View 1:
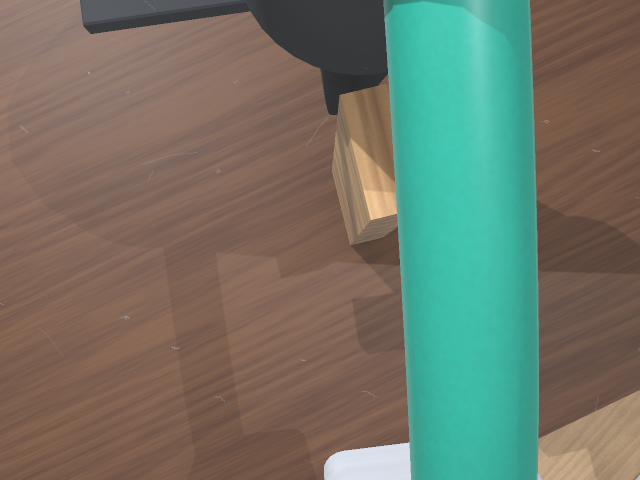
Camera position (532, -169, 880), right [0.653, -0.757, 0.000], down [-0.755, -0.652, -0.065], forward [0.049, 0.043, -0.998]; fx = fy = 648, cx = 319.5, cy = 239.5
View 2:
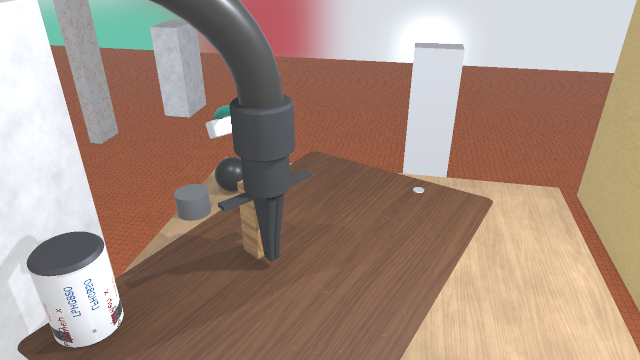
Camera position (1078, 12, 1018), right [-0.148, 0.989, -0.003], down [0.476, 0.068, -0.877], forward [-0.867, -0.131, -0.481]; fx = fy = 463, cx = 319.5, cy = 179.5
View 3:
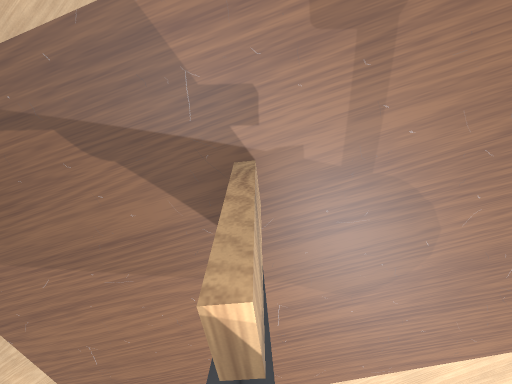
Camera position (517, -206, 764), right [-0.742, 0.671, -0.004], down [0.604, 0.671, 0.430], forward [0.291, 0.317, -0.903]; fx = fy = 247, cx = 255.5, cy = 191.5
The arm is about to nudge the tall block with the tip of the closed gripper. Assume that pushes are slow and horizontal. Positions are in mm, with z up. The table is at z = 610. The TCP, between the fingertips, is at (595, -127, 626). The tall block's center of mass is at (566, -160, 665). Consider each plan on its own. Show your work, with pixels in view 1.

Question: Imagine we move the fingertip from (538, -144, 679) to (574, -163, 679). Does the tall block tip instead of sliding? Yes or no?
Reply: Center of mass: (366, 184)
Path: (270, 212) to (394, 166)
The push is 69 mm up, and the edge of the base is 7 mm past the center of mass.
Tipping takes table friction over about 0.1, and most tables have more.
Answer: Yes

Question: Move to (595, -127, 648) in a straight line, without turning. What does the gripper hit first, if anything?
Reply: Path of the gripper's tip: (343, 93) to (345, 75)
Height above the table: 16 mm to 38 mm
Nothing is in the way.
Answer: Nothing
